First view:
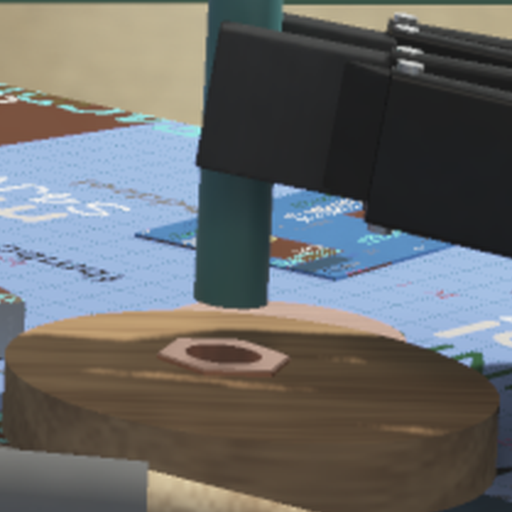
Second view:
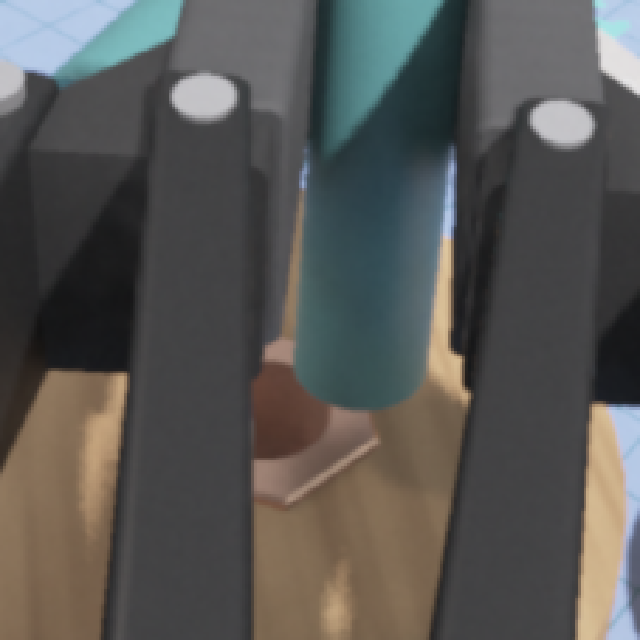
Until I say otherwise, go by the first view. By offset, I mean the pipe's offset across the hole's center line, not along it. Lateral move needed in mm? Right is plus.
-0.8 mm

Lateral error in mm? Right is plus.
0.8 mm

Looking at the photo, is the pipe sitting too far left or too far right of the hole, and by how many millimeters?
Too far right, 0.8 mm

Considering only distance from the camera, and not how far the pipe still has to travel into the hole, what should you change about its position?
Move it closer to the camera

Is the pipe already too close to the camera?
No
